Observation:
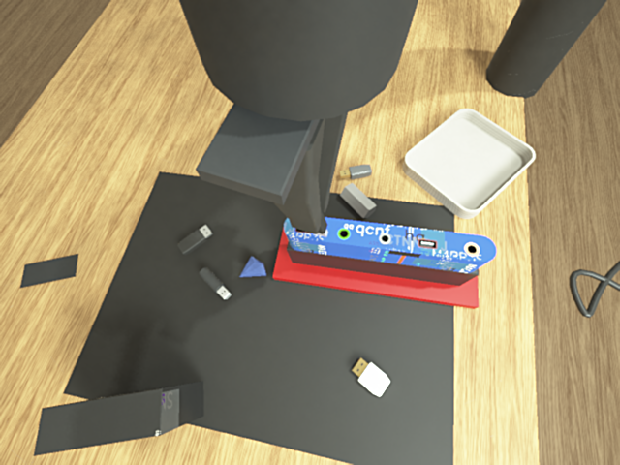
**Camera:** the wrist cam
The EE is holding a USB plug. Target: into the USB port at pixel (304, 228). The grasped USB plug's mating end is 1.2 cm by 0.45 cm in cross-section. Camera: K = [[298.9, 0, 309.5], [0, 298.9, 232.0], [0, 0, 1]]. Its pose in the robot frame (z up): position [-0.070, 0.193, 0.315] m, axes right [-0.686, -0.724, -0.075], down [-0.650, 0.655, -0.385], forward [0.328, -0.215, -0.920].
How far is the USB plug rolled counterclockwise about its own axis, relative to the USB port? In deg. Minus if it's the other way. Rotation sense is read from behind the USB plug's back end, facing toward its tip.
-10
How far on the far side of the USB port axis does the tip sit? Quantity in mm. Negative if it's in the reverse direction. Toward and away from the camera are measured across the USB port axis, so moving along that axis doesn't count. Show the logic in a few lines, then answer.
Tip at (320, 233), USB port at (304, 228)
Gap along the axis ≈ 9.3 mm
Pushed straight in, it lands at (320, 237)
Its miss has a component of 11.4 px toward the camera
Scale that way ≈ 1.11 px/mm
Offset = 11.4 / 1.11 = 10.3 mm
Answer: -10.3
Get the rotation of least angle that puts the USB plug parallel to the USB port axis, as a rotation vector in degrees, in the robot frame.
[7, -8, 0]
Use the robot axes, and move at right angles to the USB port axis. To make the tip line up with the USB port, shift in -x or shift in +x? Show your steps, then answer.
Move right ≈ -12.4 mm, along [-0.57, -0.82, 0.00]
Move away from the camera ≈ 10.2 mm, along [0.82, -0.57, 0.00]
x: -12.4 × -0.57 + 10.2 × 0.82 = 15.4 mm
Answer: +x
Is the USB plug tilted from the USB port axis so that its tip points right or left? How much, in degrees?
Hard to tell from this view: probably between 1° left and 34° right. I'd look again from closer, or from another side.
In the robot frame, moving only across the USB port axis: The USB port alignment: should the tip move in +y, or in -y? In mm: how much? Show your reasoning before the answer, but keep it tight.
Move right ≈ -12.4 mm, along [-0.57, -0.82, 0.00]
Move away from the camera ≈ 10.2 mm, along [0.82, -0.57, 0.00]
y: -12.4 × -0.82 + 10.2 × -0.57 = 4.4 mm
Answer: +y, 4.4 mm
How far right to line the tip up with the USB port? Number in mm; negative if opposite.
-12.4
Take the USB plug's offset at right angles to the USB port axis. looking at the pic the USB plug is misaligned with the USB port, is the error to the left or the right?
to the right
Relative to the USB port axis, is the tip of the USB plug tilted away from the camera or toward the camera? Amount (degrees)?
Unclear from this view: somewhere between 13° toward and 26° away. A closer look or another angle would help.
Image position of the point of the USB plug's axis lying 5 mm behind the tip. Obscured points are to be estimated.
(319, 230)
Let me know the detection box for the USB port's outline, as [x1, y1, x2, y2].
[296, 225, 312, 232]
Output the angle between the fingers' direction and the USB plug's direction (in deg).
15°
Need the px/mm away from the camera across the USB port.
1.1
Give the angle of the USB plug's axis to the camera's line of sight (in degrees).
26°
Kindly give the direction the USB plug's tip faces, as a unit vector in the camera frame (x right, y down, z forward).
[0.25, 0.39, 0.89]
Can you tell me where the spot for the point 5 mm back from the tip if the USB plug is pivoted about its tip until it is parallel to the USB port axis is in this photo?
(320, 230)
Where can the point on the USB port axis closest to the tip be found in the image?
(303, 224)
